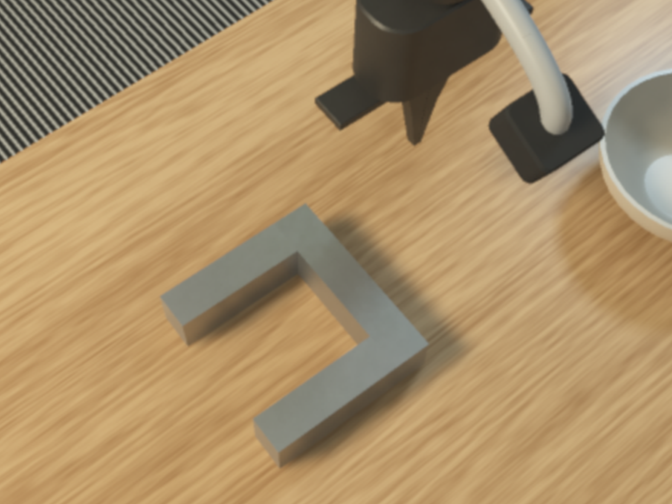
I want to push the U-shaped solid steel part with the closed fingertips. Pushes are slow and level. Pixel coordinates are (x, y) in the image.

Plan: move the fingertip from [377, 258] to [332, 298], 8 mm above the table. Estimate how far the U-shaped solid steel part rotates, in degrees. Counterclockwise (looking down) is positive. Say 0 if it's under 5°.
0
